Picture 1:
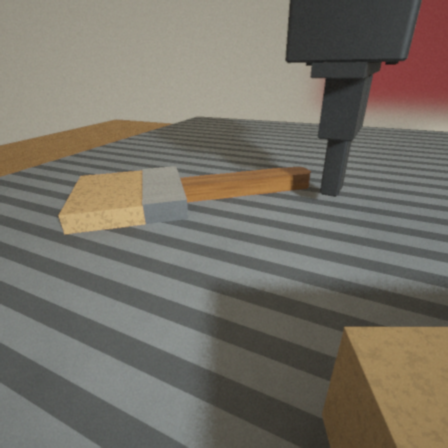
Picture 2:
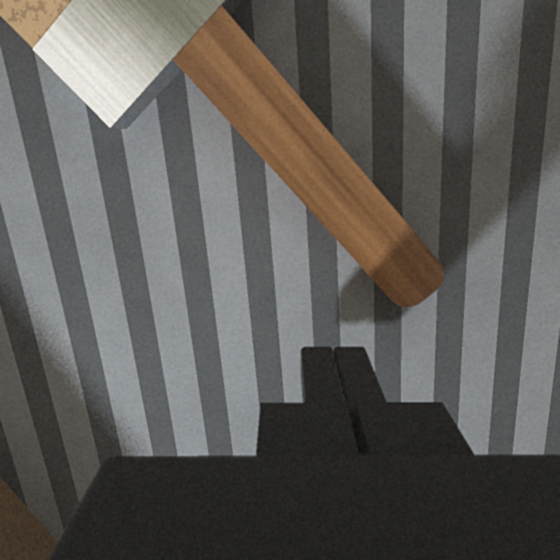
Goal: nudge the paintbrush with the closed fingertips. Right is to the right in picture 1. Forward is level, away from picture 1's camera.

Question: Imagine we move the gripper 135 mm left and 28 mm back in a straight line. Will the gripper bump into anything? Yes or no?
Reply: Yes
